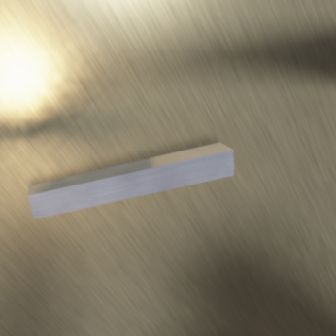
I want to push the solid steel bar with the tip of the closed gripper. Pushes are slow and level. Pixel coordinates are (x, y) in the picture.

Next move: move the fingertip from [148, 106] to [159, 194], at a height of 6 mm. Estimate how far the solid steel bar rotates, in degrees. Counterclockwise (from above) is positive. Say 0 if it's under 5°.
-28
